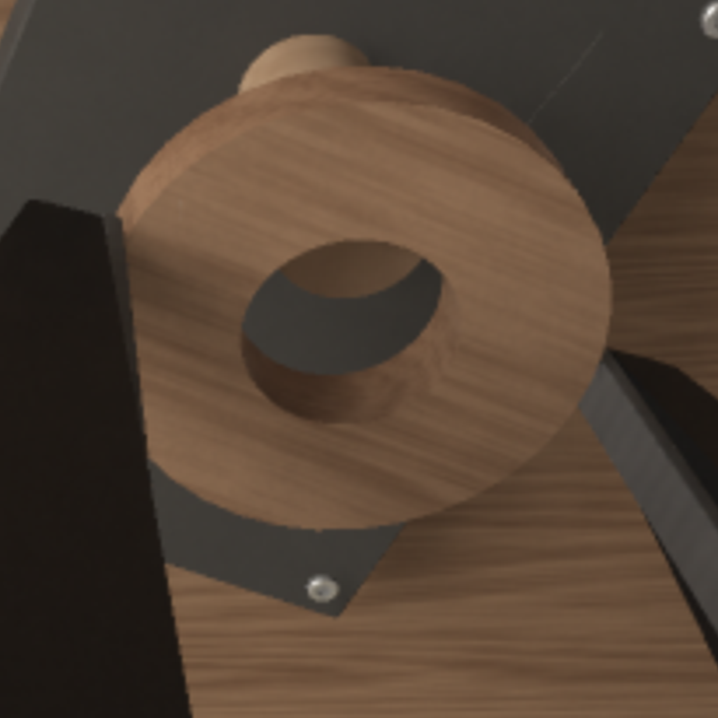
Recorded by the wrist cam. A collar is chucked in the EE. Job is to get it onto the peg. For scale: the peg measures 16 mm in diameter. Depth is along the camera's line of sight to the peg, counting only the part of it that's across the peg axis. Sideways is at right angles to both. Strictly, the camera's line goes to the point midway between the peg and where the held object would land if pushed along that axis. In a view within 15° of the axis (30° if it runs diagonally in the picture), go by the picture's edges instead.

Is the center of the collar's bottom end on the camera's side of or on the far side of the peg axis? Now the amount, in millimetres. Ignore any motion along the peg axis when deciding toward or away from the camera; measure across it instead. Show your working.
Leading end at [337, 289], peg at [351, 227]
Gap along the axis ≈ 2.7 mm
Pushed straight on, it lands at [332, 274]
Its miss has a component of 39.3 px away from the camera
Scale that way ≈ 8.72 px/mm
Offset = 39.3 / 8.72 = 4.5 mm
So: far side, 4.5 mm
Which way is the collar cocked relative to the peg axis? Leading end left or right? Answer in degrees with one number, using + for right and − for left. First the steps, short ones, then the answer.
Leading end at [337, 289]
10 mm back along its center line: [352, 344]
If it were straight, that would be at [354, 346]
The difference has a component of 1.1 px left
At about 11.26 px/mm, that's 1.1 / 11.26 = 0.1 mm
Its tail end leans asin(0.1 / 10) = 1° that way, so its leading end points right
So: 1
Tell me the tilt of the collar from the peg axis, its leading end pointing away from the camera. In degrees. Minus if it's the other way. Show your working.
If it were straight, the collar would be seen about 33° from end-on
It's seen about 31° from end-on
Its tail end leans 33 - 31 = 2° towards the camera, so its leading end points away from the camera
So: 2
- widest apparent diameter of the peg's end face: 170 px
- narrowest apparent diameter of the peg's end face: 141 px
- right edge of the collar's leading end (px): [579, 215]
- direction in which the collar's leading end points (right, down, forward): [0.06, -0.52, 0.85]
